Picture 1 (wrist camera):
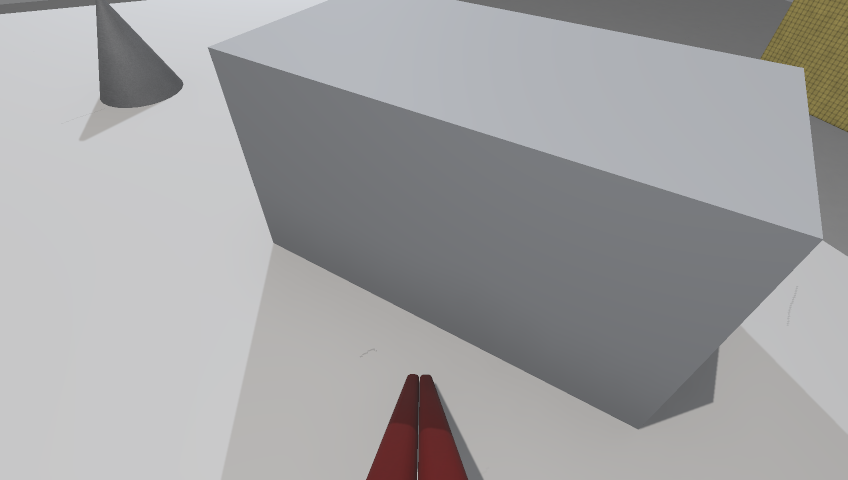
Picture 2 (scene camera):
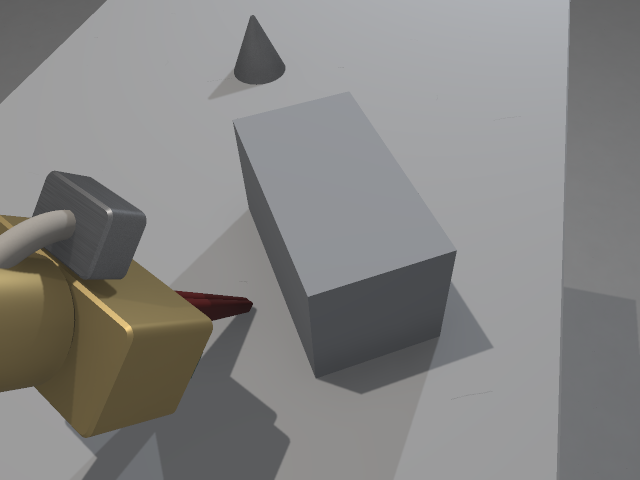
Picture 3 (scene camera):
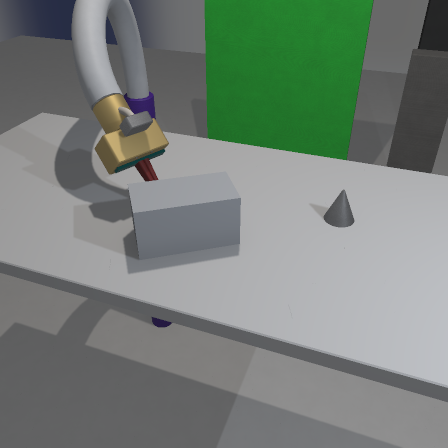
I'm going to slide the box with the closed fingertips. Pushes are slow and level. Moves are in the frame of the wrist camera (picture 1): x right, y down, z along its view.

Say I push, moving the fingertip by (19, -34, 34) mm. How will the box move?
It slides along with almost no turn.
